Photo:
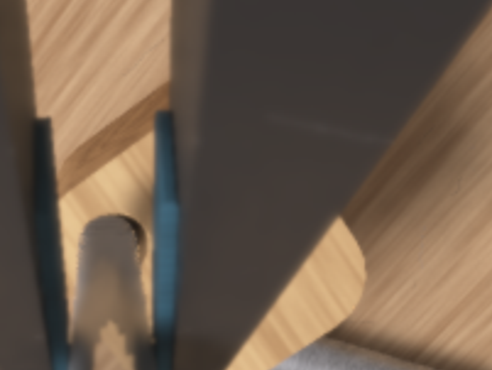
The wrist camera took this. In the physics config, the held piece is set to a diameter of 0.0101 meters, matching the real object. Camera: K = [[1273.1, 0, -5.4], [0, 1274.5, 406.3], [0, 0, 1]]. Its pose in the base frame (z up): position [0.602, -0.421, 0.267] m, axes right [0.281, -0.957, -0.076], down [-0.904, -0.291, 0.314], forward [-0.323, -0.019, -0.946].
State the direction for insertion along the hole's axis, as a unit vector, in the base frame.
[0.00, 0.00, -1.00]
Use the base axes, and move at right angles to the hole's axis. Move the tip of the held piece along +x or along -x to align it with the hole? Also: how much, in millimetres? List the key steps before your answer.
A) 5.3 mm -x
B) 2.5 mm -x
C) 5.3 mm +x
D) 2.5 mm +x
Move right ≈ 1.7 mm, along [0.28, -0.96, 0.00]
Move toward the bottom of the picture ≈ 3.1 mm, along [-0.96, -0.28, 0.00]
x: 1.7 × 0.28 + 3.1 × -0.96 = -2.5 mm
Answer: B
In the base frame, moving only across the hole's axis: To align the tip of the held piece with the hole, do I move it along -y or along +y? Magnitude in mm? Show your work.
Move right ≈ 1.7 mm, along [0.28, -0.96, 0.00]
Move toward the bottom of the picture ≈ 3.1 mm, along [-0.96, -0.28, 0.00]
y: 1.7 × -0.96 + 3.1 × -0.28 = -2.5 mm
Answer: -y, 2.5 mm
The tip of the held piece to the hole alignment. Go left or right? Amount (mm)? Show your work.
Tip at [107, 243], hole at [116, 246]
Gap along the axis ≈ 13.0 mm
Pushed straight in, it lands at [107, 229]
Its miss has a component of 9.4 px left
Scale that way ≈ 5.52 px/mm
Offset = 9.4 / 5.52 = 1.7 mm
Answer: right, 1.7 mm
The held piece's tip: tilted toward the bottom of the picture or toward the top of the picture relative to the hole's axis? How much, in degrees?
0°
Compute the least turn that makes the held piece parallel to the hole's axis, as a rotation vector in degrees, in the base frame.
[0, 0, 0]
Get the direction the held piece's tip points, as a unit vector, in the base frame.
[0.00, 0.00, -1.00]
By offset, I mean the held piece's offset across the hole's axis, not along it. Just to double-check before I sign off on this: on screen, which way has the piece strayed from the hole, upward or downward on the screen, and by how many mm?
Upward, 3.1 mm
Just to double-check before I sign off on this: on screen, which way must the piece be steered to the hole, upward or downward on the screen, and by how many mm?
Downward, 3.1 mm
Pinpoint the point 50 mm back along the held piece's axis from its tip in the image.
[110, 314]
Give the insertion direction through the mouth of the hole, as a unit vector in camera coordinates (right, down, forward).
[0.08, -0.31, 0.95]
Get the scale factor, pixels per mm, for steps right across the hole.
5.5
